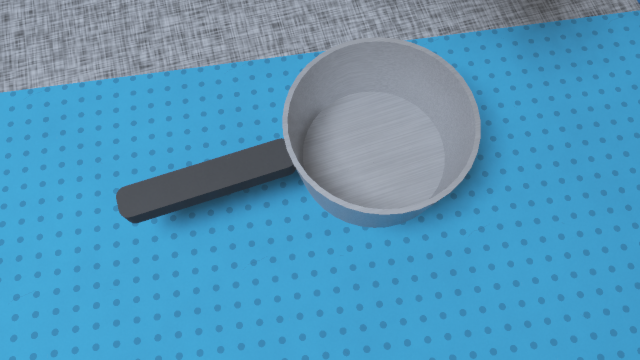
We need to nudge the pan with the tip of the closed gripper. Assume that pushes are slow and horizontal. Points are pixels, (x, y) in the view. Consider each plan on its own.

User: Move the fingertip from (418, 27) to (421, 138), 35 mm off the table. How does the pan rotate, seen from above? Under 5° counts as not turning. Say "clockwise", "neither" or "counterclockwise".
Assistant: clockwise

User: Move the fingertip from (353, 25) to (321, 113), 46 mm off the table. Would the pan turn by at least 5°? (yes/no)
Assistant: yes

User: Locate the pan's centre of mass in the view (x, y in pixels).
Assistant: (366, 146)
